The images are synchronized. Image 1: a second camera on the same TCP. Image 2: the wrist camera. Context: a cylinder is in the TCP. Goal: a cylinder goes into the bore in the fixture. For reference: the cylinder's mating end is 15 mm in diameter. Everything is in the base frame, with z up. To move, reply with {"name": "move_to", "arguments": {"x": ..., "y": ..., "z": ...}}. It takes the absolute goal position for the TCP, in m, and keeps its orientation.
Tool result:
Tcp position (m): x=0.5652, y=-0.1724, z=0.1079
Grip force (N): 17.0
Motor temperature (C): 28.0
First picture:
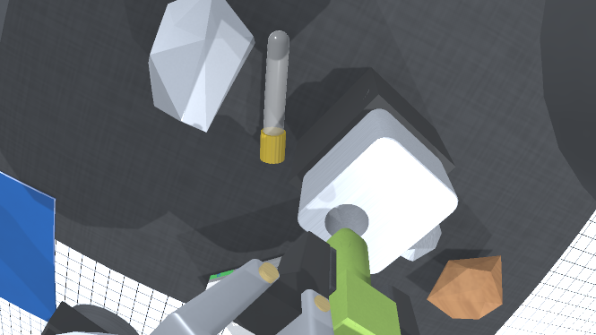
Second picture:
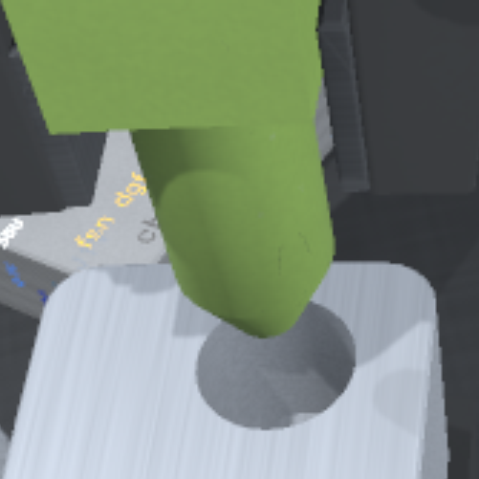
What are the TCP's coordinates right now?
x=0.5652, y=-0.1724, z=0.1079

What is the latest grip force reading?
17.0 N

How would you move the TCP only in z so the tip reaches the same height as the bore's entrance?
{"name": "move_to", "arguments": {"x": 0.5652, "y": -0.1724, "z": 0.1002}}
